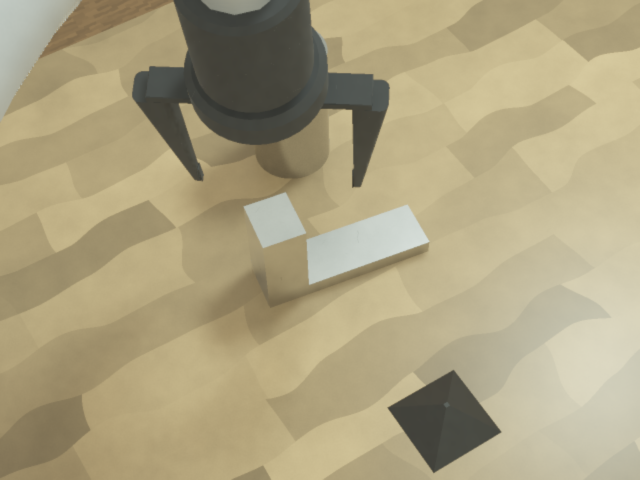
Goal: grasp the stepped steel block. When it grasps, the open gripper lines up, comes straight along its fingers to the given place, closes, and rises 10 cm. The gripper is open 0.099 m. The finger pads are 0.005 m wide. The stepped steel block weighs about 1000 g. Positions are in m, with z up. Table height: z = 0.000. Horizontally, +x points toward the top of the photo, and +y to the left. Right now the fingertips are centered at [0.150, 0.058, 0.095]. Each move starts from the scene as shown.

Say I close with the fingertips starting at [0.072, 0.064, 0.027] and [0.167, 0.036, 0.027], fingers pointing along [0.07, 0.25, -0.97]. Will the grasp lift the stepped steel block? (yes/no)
no

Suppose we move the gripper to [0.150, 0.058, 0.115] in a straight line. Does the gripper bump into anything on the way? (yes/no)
no

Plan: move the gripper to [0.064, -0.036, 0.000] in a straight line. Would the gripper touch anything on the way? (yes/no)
yes
